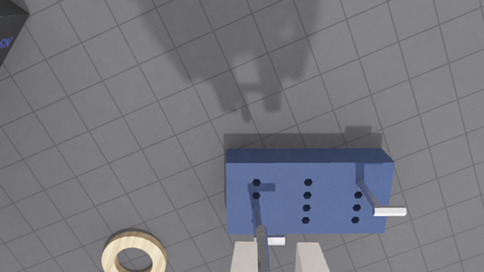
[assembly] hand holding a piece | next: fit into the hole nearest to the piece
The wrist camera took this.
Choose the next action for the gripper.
It's lined up and straight, so slide it straight in.
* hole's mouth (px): (256, 182)
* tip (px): (261, 228)
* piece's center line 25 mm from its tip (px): (263, 264)
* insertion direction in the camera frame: [-0.01, -0.34, 0.94]
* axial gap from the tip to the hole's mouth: 44.7 mm
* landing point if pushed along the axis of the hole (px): (256, 182)
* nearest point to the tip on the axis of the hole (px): (261, 228)
